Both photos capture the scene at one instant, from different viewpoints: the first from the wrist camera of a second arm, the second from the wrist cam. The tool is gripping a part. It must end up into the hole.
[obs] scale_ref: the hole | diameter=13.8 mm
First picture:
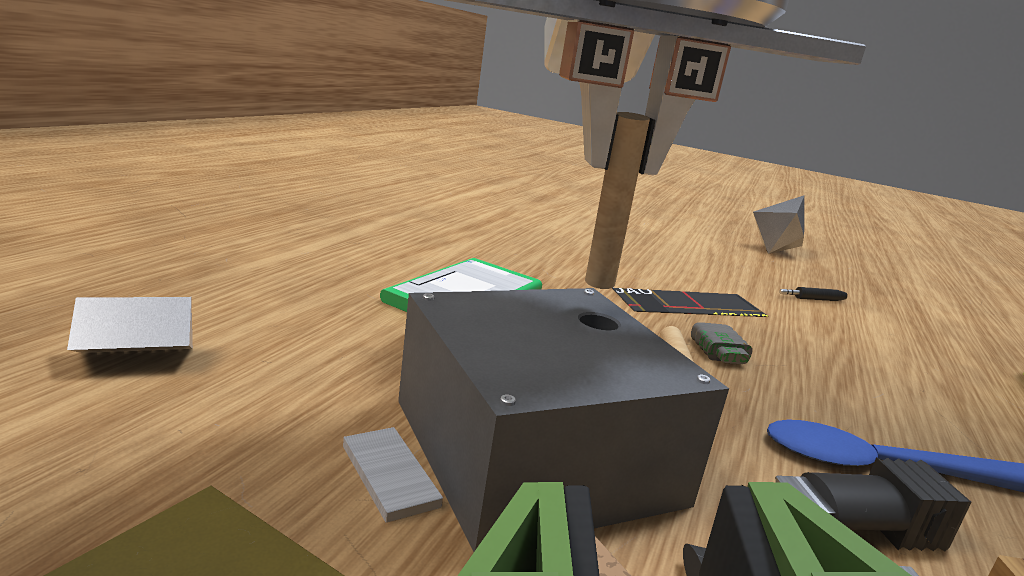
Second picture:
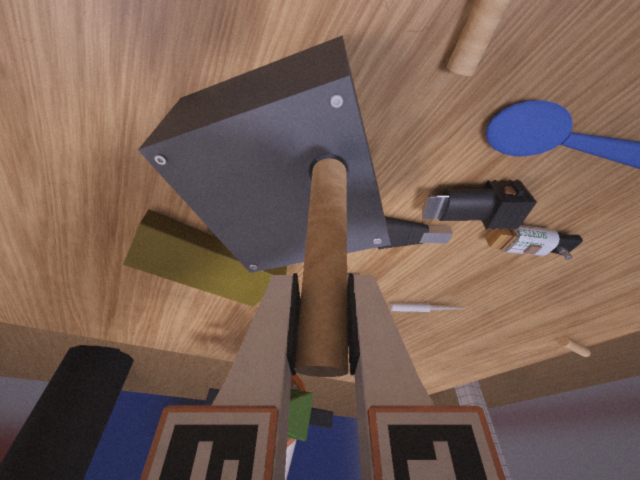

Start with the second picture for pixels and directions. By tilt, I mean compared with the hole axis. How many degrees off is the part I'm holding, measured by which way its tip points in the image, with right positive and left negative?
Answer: 3°
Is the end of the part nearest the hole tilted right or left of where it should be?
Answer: right
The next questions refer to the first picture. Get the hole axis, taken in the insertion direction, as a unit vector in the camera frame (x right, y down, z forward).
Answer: [-0.14, 0.93, 0.35]
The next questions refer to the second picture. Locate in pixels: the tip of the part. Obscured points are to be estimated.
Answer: (329,172)
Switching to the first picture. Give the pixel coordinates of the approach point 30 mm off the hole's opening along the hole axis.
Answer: (616,239)
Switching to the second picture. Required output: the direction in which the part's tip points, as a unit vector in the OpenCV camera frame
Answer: [0.04, -0.80, 0.60]
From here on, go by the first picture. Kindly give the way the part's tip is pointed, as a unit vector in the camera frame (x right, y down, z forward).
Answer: [-0.11, 0.89, 0.45]
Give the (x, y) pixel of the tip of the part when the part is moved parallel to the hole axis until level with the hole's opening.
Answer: (593,311)
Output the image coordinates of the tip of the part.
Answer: (600,282)
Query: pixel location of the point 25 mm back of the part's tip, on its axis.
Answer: (612,216)
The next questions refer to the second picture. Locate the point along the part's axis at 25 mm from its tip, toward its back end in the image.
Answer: (326,234)
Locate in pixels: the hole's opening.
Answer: (329,171)
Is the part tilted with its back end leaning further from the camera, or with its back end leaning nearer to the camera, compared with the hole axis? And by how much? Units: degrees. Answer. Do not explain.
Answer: 6 deg further
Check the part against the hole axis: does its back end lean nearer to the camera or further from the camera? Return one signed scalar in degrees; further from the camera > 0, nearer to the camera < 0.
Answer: 6
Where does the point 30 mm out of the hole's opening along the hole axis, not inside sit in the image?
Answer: (330,230)
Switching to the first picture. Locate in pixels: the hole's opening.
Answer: (599,320)
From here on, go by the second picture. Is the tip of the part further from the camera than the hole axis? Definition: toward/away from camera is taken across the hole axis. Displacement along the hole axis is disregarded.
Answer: no
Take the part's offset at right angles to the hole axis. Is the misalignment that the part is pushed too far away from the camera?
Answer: No
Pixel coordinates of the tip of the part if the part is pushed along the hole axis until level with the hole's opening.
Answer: (328,152)
